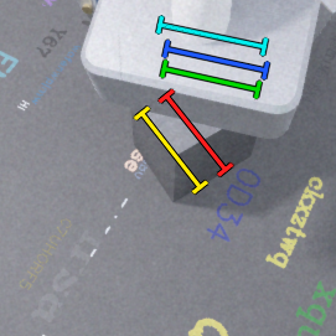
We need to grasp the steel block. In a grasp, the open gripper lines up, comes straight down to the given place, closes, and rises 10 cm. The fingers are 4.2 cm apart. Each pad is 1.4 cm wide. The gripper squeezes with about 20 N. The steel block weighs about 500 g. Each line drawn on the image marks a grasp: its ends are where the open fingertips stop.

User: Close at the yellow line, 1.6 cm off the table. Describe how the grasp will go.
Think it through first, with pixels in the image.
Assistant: Open fingertips: (141, 113) and (200, 187)
Way in: clear.
The fingers overlap it by 3.1 cm from their tips.
Width at the pads: 3.3 cm
Once gripped, the pads press on it head-on.
Weight: about 500 g
Center of mass: (194, 125), 1.3 cm horizontally from the middle of where it's gripped
The pads can hold that.
Answer: It's held firmly, and lifts cleanly.
